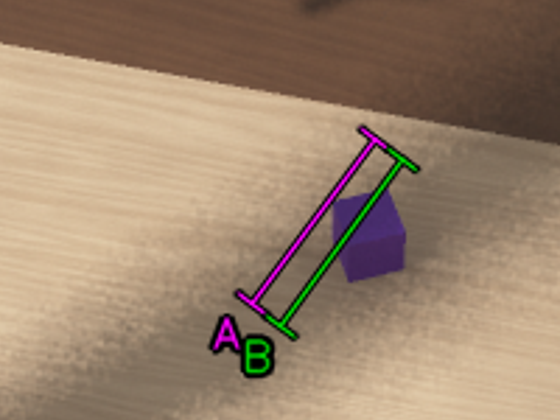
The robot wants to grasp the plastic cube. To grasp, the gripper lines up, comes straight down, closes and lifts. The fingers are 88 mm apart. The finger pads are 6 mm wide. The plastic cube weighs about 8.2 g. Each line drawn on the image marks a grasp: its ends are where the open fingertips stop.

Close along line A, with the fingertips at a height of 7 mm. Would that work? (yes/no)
no
